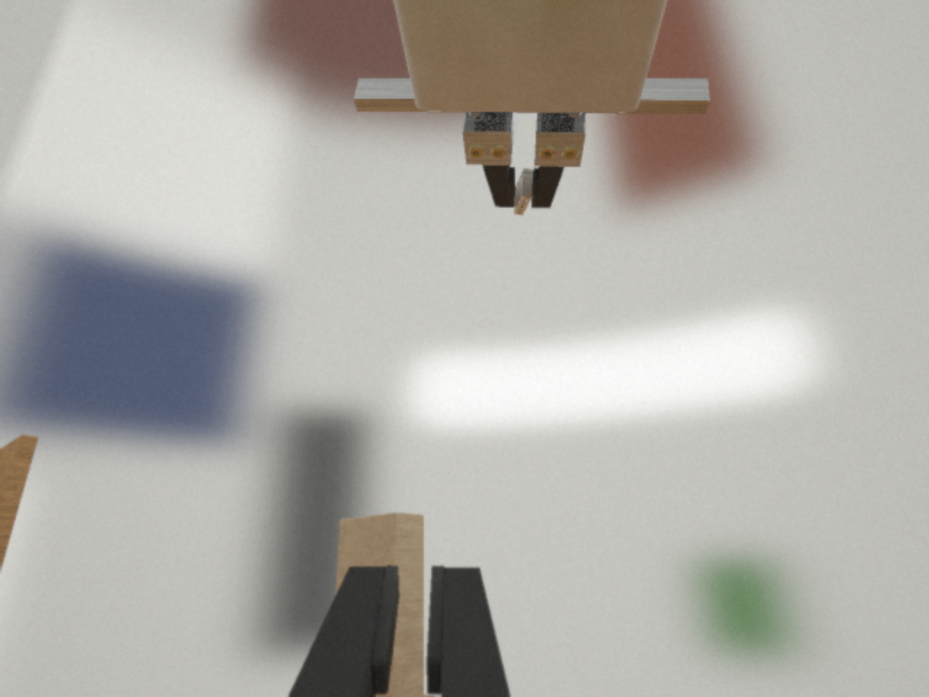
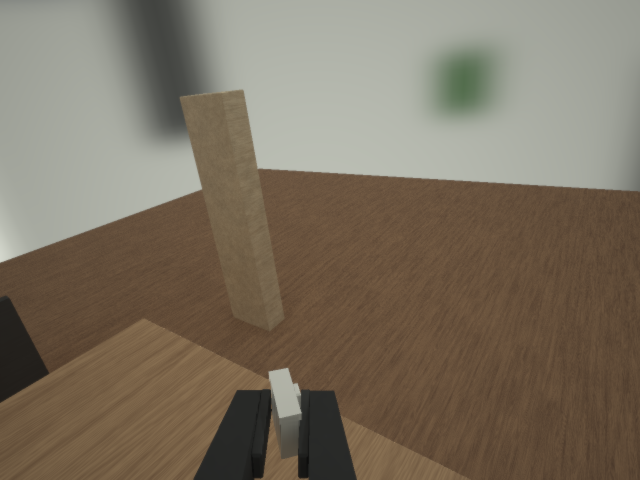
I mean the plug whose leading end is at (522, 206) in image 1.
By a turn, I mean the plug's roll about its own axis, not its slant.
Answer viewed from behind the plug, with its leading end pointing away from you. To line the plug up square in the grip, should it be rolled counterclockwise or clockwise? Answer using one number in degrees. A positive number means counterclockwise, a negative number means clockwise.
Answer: -16
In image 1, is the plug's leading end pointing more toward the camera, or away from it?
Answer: Toward
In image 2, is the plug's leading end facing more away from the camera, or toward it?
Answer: Away
